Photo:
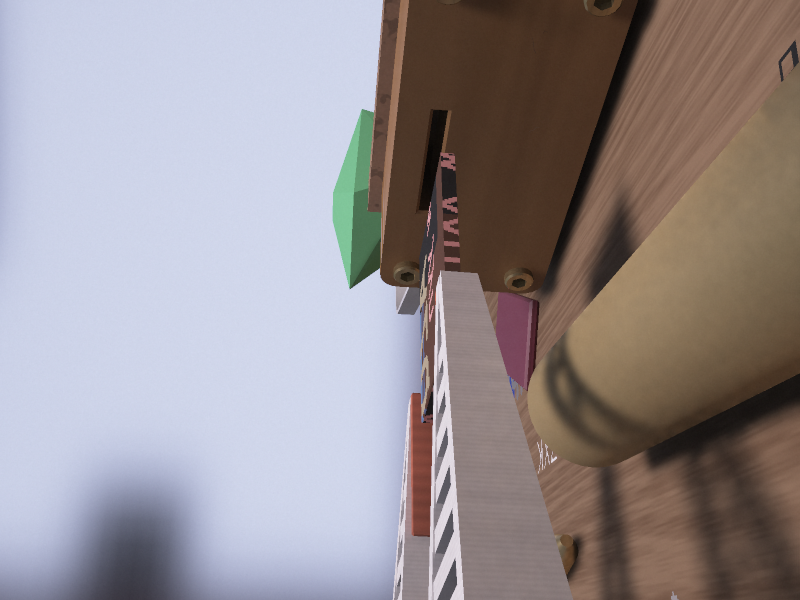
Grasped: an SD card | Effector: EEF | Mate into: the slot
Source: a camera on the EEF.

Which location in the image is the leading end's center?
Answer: [435, 208]

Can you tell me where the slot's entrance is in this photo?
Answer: [432, 165]

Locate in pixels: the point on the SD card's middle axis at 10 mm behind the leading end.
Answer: [437, 256]

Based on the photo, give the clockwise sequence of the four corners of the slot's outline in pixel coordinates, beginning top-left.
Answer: [433, 111], [448, 112], [431, 213], [418, 212]

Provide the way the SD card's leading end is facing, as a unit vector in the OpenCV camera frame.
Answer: [0.00, -0.79, 0.61]

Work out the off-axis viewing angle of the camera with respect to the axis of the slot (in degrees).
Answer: 44

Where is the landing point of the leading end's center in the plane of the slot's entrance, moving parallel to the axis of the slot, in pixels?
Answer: [433, 130]

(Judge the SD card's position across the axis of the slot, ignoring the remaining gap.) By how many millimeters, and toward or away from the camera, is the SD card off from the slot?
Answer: 8 mm toward the camera.

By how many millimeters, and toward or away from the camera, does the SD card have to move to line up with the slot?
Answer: 8 mm away from the camera.

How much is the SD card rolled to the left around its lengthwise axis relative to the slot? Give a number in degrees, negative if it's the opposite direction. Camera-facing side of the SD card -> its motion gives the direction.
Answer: -2

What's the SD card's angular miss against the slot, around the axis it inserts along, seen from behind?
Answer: 2 degrees clockwise
